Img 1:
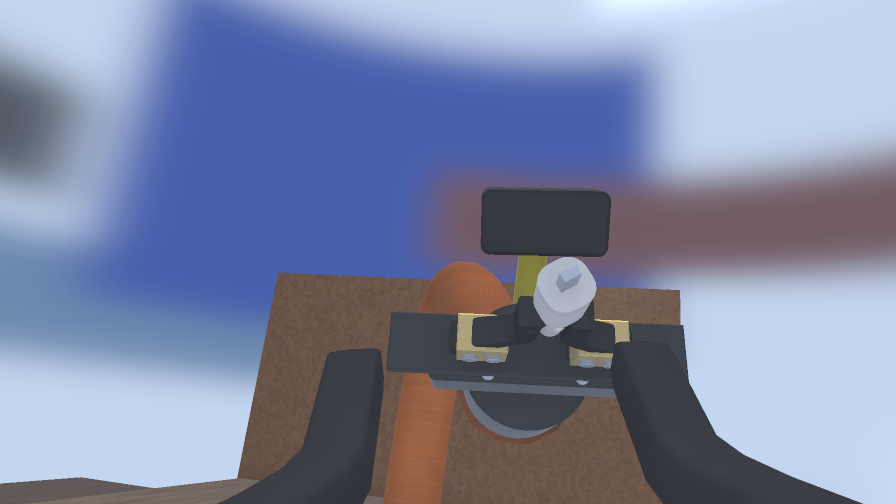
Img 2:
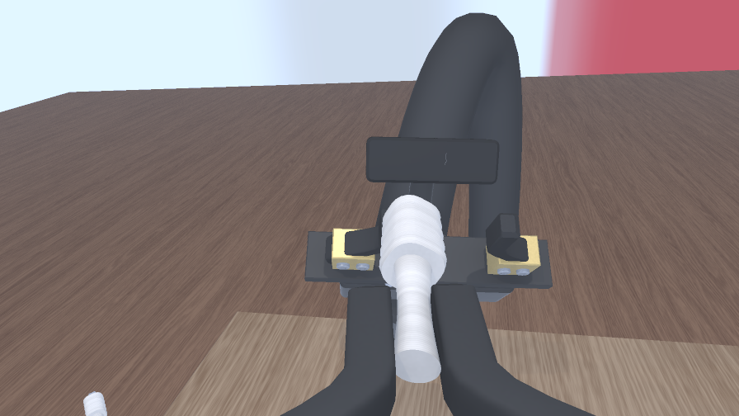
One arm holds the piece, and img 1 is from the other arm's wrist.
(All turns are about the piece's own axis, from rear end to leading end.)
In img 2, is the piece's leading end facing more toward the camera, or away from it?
Away

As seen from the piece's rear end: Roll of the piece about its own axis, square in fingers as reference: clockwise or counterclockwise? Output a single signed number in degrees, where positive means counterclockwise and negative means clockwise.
-30.2
